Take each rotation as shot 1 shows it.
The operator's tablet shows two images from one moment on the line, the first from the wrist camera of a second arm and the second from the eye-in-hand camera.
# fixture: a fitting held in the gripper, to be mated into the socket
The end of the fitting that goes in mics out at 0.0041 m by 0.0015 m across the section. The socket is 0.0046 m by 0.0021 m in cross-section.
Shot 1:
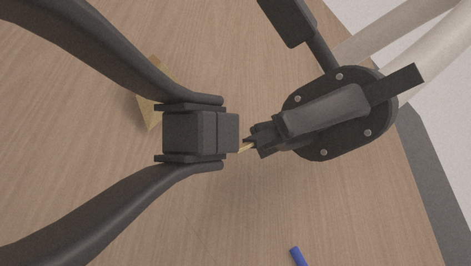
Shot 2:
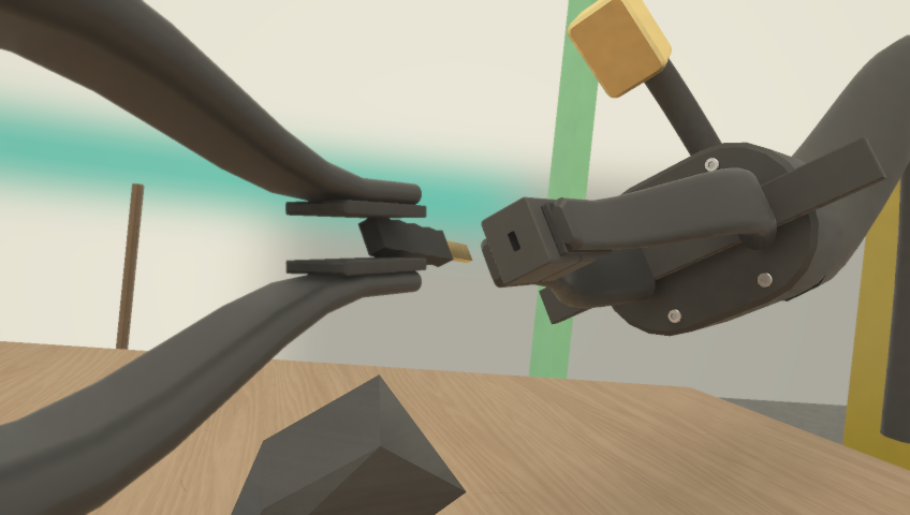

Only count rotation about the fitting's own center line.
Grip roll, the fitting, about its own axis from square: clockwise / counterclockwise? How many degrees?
clockwise, 25.2°
